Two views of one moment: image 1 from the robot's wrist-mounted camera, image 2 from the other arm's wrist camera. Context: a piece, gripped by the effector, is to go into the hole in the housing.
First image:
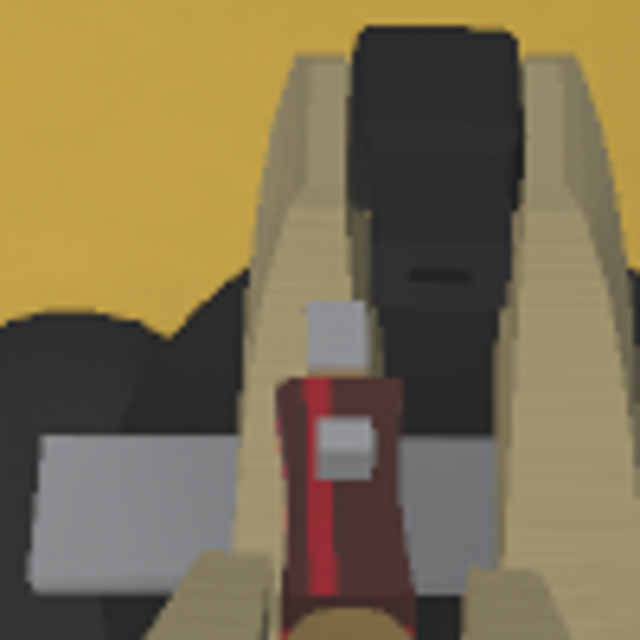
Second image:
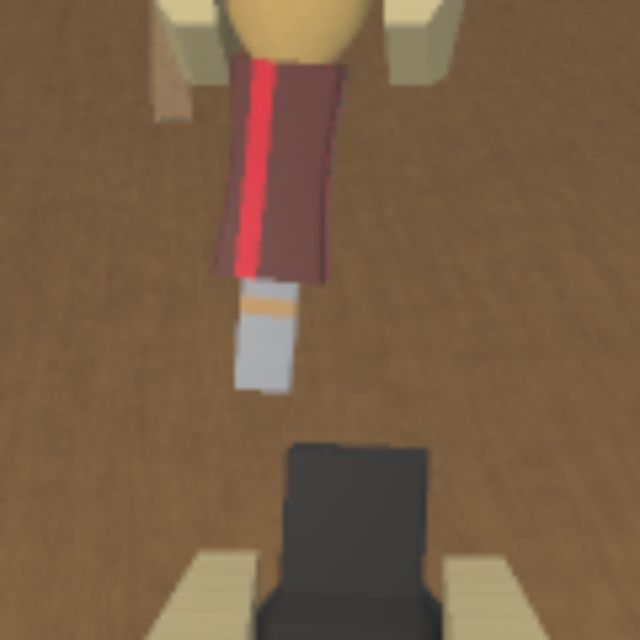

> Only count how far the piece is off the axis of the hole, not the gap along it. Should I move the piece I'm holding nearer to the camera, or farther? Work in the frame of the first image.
I should move it farther.

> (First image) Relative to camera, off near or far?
Near

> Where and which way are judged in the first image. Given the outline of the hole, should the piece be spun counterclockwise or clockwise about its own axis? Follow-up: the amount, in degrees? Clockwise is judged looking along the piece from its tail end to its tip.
Unclear from this view: probably between 21° clockwise and 15° counterclockwise. I'd look again from closer, or from another side.

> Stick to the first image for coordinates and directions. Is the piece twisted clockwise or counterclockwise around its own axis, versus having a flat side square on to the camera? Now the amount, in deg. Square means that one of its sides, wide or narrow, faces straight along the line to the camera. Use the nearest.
Can't tell exactly from this view: probably between 8° clockwise and 28° counterclockwise. I'd look again from closer, or from another side.

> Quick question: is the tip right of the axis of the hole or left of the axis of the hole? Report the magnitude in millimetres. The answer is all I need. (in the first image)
left, 7.2 mm

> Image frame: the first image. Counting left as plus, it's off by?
7.2 mm

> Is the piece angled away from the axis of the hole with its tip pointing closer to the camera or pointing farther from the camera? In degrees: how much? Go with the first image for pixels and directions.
closer, 7°

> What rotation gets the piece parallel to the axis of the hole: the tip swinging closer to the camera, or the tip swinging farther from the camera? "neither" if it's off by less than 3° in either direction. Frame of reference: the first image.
farther

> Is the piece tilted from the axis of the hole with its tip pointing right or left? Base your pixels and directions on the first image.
left

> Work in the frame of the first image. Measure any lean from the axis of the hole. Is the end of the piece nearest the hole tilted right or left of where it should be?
left
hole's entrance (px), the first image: x=440, y=276
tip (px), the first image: x=335, y=304
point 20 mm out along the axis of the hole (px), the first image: x=447, y=506
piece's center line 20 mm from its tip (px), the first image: x=344, y=568
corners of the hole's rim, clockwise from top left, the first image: x=407, y=268, x=474, y=270, x=473, y=284, x=406, y=282
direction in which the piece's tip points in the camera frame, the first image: [-0.05, -0.68, 0.73]
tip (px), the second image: x=261, y=389
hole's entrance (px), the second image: x=359, y=450
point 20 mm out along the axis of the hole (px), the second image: x=372, y=167
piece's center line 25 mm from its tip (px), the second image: x=292, y=41
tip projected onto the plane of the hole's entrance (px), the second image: x=258, y=443
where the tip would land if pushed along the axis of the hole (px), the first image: x=336, y=264

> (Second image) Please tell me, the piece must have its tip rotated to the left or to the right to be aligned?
To the right.
